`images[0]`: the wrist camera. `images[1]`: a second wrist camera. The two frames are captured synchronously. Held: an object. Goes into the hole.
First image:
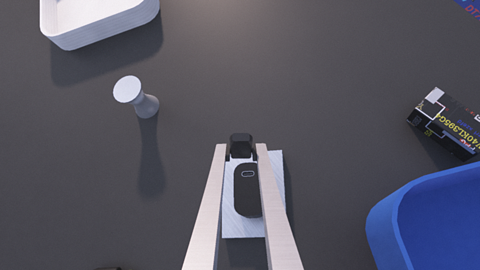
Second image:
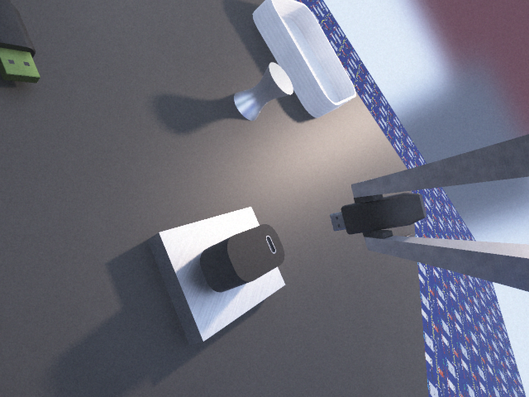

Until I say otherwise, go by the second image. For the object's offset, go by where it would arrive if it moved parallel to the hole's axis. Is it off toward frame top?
No

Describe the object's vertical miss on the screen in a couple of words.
Too far down

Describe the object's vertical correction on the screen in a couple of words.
Move it up

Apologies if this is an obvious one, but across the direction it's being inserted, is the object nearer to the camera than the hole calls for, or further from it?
further

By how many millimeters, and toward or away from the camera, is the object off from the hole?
3.1 mm away from the camera.

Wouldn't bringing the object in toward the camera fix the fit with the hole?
Yes

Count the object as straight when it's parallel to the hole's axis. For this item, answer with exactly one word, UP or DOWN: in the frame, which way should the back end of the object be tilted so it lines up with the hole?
UP
